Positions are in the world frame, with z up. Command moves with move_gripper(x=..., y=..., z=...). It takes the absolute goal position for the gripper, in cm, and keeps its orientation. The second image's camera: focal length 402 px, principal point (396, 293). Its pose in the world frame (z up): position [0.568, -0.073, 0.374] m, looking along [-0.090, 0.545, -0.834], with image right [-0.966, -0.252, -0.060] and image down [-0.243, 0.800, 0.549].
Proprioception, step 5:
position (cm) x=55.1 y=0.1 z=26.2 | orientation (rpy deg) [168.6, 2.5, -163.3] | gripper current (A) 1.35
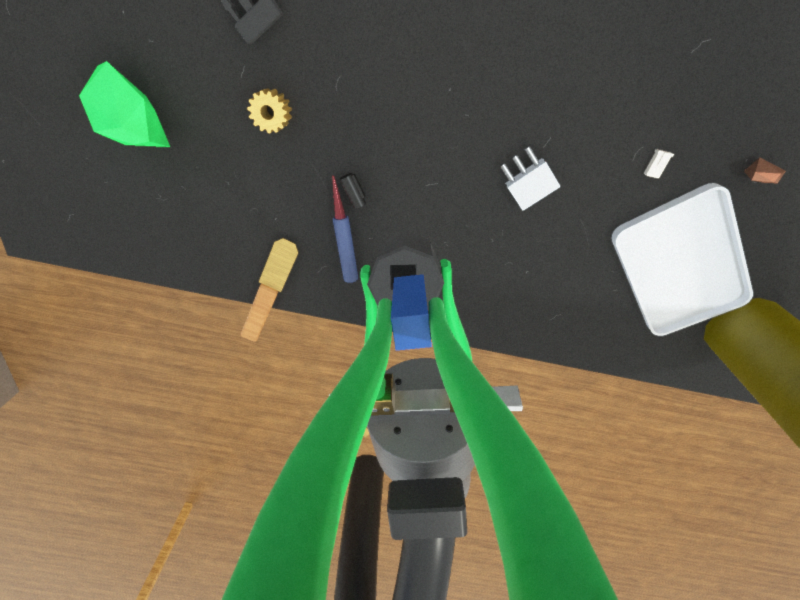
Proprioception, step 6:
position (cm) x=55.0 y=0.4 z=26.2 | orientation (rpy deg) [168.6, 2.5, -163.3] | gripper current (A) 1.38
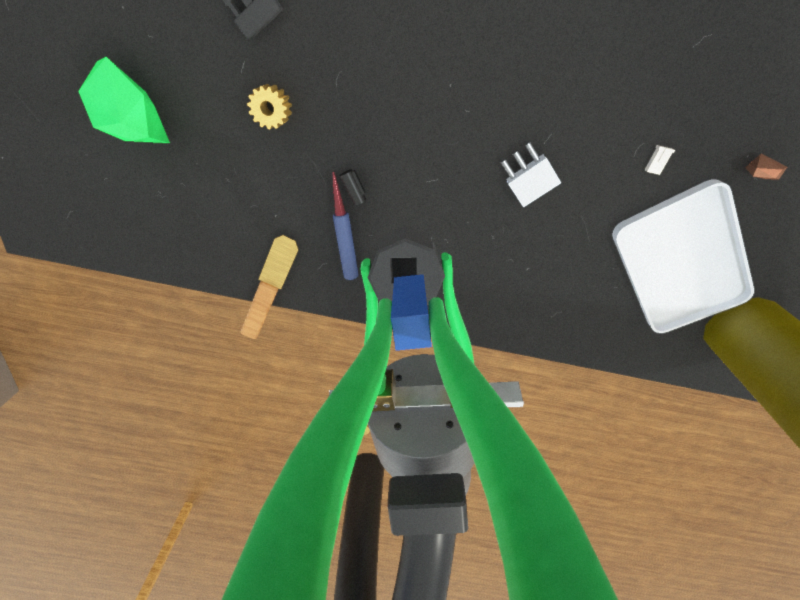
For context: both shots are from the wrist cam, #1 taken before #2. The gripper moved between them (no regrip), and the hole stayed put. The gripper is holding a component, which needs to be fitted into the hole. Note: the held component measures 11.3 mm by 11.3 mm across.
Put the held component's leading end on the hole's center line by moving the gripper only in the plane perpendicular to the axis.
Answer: move_gripper(x=55.3, y=0.4, z=26.2)
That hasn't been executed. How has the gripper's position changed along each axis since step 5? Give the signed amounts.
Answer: x=-0.1 y=0.3 z=0.0
